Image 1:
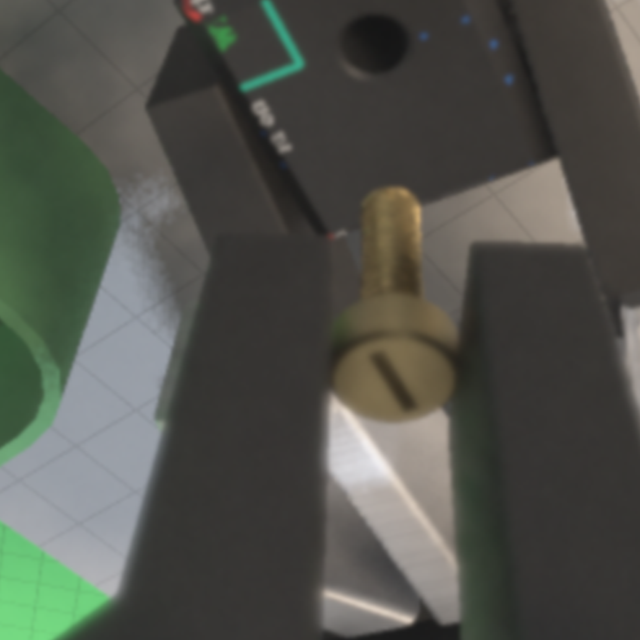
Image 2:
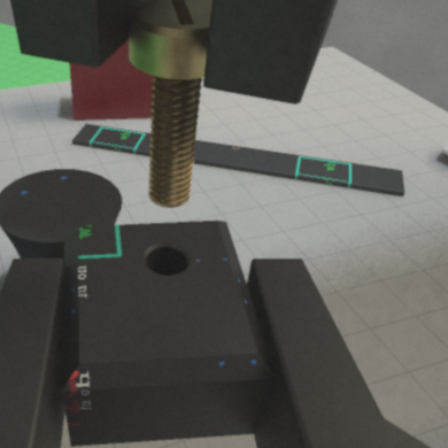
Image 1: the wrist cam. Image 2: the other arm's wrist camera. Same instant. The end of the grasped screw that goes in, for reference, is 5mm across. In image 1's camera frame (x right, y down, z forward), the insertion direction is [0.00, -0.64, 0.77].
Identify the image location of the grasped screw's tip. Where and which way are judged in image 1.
(390, 209)

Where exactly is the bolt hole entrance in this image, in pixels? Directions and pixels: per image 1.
(374, 47)

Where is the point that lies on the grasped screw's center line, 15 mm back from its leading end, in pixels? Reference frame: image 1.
(392, 330)

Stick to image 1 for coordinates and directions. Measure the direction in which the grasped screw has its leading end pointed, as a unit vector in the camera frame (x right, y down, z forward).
[0.00, -0.64, 0.77]

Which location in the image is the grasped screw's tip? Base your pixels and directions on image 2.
(169, 195)

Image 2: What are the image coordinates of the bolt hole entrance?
(166, 258)

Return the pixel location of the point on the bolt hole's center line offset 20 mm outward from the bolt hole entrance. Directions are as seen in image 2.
(175, 138)

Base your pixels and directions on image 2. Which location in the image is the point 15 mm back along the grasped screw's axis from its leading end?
(178, 70)

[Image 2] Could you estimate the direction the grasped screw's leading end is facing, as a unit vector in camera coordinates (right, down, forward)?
[-0.01, 0.70, 0.71]

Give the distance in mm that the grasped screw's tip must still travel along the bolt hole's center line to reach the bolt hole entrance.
16.2 mm

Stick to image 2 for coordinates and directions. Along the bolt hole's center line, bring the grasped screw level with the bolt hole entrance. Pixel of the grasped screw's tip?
(162, 290)

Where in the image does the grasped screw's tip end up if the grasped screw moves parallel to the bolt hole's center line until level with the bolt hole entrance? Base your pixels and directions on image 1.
(387, 107)

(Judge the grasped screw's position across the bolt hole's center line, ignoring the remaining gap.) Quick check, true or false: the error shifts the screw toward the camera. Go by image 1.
False

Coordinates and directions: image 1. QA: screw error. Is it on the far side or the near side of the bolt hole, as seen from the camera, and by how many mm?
Far side, 6.4 mm
